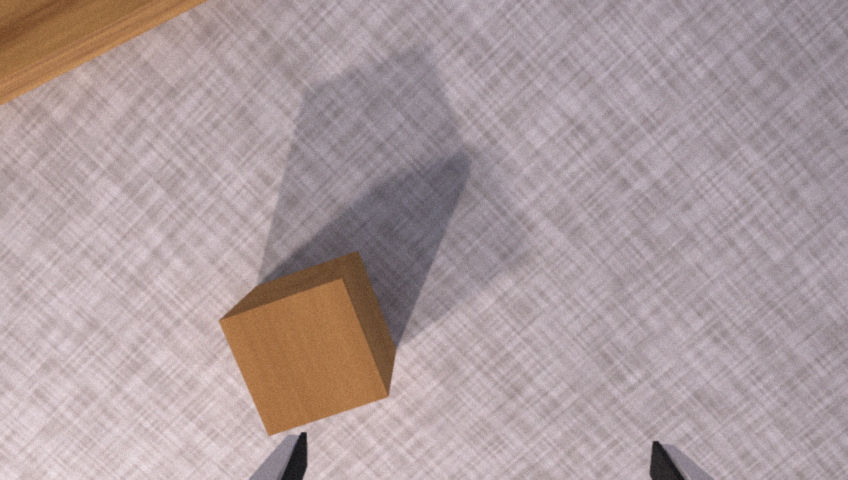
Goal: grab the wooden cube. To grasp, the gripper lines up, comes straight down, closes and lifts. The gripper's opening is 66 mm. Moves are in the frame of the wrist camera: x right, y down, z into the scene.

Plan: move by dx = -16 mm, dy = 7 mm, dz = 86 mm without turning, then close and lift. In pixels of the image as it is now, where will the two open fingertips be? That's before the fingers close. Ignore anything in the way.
[307, 383] and [506, 388]

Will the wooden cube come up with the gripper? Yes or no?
No
